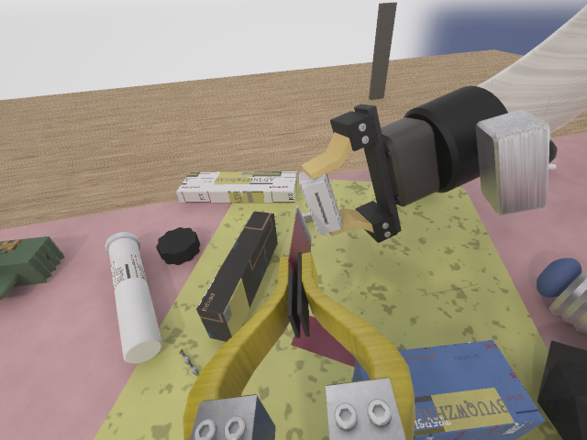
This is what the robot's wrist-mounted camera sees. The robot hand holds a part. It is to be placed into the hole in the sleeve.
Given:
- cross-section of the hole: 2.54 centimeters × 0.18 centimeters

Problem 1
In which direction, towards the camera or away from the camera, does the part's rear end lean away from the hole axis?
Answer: Towards
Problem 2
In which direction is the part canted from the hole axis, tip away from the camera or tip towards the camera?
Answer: Away
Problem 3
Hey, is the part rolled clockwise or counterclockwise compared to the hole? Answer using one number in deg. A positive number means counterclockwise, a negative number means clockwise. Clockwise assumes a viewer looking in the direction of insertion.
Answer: 1.4
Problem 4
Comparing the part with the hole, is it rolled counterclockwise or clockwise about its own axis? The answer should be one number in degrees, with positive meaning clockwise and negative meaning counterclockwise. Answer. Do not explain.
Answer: -1.4
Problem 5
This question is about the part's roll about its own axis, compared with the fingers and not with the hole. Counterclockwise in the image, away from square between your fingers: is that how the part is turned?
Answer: Yes
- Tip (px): [304, 221]
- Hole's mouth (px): [322, 209]
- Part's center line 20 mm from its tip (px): [302, 239]
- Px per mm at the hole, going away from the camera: 1.3
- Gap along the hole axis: 15 mm
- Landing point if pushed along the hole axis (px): [304, 210]
